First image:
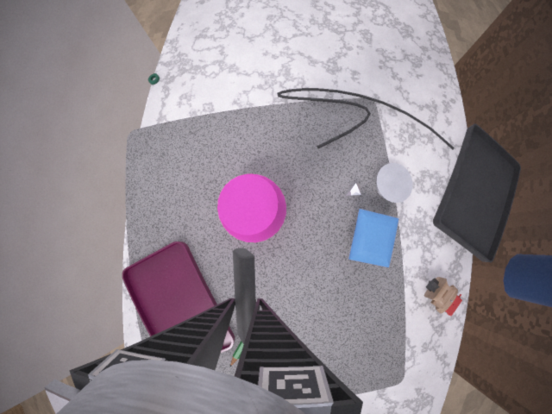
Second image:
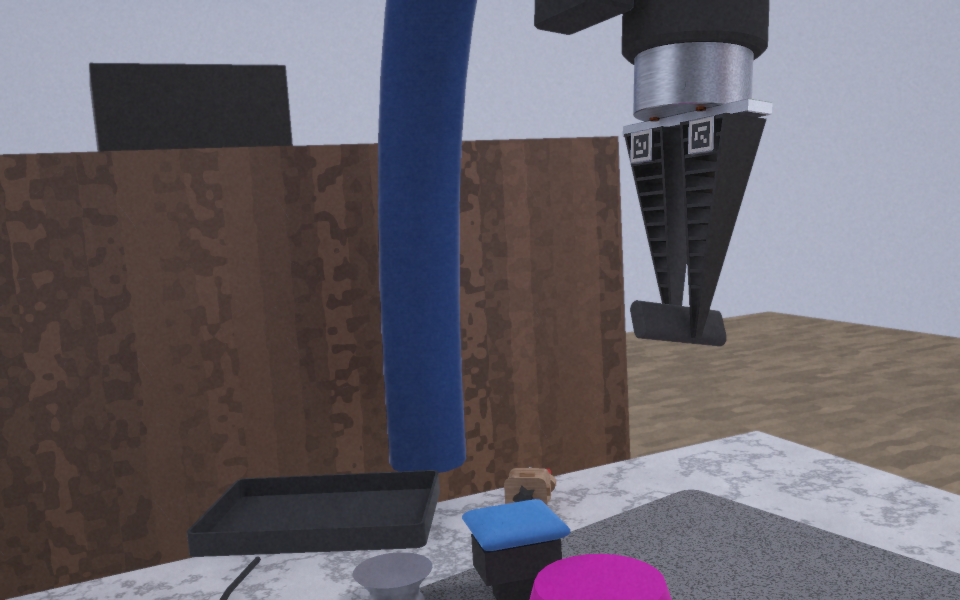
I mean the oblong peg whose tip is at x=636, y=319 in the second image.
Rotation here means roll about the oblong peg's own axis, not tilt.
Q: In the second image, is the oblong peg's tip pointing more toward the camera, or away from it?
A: toward
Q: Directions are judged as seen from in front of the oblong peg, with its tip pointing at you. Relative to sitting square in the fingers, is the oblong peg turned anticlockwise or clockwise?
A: anticlockwise
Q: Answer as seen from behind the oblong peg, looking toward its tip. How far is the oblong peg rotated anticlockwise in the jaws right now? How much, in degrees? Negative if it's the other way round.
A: -24
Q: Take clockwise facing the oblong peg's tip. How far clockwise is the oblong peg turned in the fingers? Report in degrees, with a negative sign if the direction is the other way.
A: -24
